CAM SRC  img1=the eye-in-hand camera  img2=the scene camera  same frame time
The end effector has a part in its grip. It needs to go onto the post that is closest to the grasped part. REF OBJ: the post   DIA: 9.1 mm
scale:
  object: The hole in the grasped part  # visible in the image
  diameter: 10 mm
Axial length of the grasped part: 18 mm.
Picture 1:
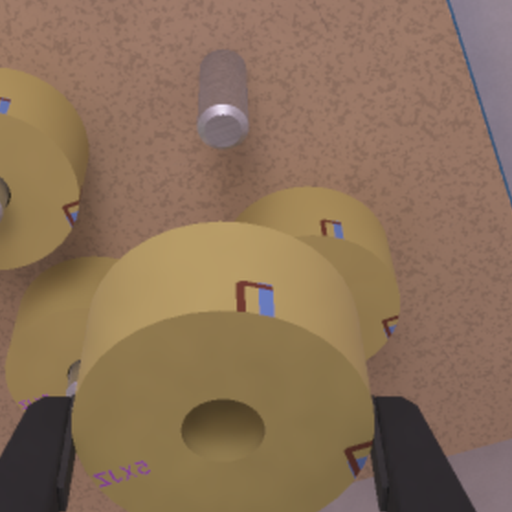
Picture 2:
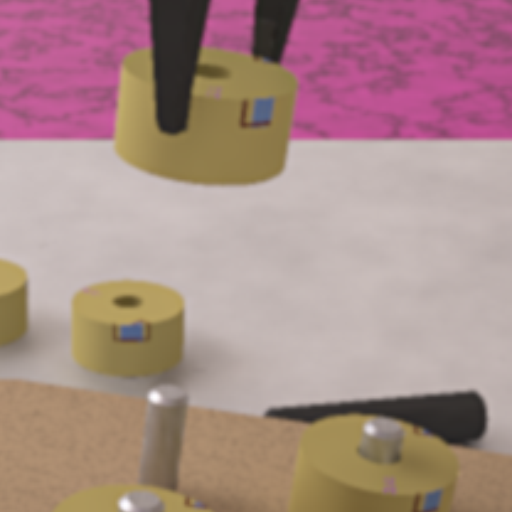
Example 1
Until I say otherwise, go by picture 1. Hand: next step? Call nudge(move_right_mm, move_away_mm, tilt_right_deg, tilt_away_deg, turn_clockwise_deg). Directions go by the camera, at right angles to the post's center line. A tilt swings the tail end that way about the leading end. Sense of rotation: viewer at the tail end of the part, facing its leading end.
nudge(0.0, 0.2, 0, 0, 0)
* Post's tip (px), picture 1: (223,130)
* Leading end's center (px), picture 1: (223,333)
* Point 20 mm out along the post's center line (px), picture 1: (223,191)
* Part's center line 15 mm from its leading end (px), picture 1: (223,413)
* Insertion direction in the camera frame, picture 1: [0.00, -0.48, 0.87]
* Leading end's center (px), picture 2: (199,156)
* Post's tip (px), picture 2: (169,391)
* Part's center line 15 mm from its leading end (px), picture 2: (208,85)
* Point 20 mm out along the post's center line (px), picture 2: (180,310)
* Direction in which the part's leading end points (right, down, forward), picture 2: [-0.10, 0.87, 0.48]
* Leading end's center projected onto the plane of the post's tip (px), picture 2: (168,391)
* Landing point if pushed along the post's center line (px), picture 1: (223,129)
